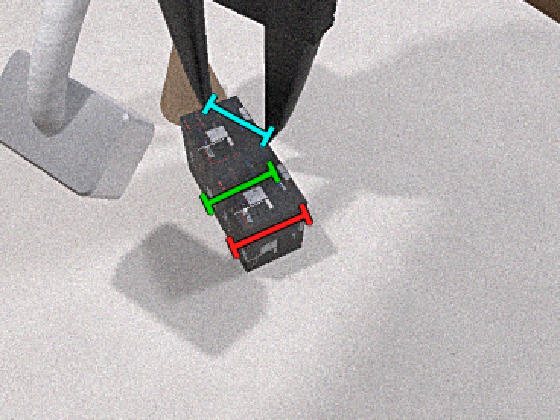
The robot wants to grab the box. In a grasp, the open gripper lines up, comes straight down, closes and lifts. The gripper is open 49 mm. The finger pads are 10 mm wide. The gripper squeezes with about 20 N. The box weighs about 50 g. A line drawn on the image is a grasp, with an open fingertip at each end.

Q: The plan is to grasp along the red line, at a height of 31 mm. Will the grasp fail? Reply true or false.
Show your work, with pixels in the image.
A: Open fingertips: (233, 247) and (305, 214)
Way in: clear.
The fingers overlap it by 24 mm from their tips.
Width at the pads: 39 mm
Once gripped, the pads press on it head-on.
Weight: about 50 g
Center of mass: (241, 183), 41 mm horizontally from the middle of where it's gripped
The pads can hold that.
Answer: false
